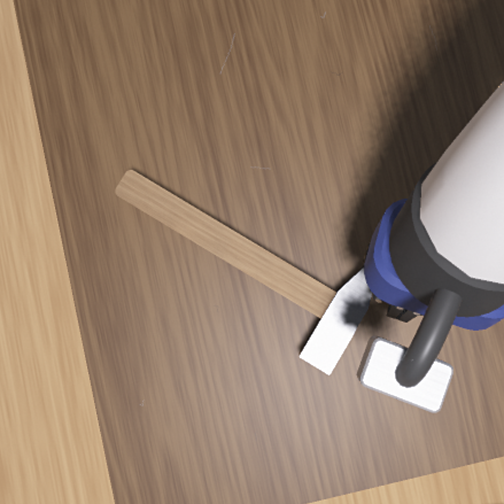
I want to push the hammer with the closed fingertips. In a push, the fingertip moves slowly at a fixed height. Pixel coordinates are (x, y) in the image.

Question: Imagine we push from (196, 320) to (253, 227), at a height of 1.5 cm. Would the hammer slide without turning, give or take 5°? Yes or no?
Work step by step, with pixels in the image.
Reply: In the image, it goes mostly up.
The center of mass is at (327, 309).
The push's line passes left of the center of mass.
Pushing up, left of the center of mass, turns it clockwise.
Answer: No
